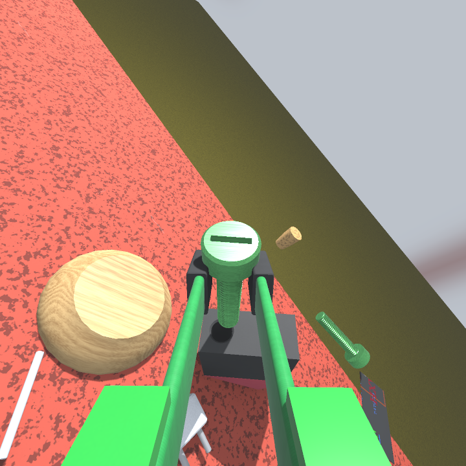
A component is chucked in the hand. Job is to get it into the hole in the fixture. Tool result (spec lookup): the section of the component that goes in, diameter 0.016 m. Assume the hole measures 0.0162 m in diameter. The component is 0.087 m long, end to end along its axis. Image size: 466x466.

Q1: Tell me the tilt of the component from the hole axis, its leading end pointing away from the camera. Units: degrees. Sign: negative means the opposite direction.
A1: -1
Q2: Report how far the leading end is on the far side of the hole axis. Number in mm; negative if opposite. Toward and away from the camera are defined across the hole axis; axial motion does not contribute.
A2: 5.1
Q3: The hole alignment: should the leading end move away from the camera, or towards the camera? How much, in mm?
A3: 5.1 mm towards
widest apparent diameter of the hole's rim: 22 px
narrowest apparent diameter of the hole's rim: 21 px
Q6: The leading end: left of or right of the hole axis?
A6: right
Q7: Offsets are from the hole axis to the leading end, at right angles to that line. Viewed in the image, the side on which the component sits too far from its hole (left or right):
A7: Right
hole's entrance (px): x=221, y=330
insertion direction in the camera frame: [-0.02, 0.68, 0.73]
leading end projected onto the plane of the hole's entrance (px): x=228, y=323
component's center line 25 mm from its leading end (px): x=228, y=301
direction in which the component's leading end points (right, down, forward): [-0.03, 0.69, 0.72]
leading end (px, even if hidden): x=228, y=318
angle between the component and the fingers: 61 degrees
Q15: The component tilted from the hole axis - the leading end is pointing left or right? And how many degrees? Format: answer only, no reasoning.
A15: 1 degree left
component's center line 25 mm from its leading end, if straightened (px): x=228, y=301
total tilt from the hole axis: 1 degree
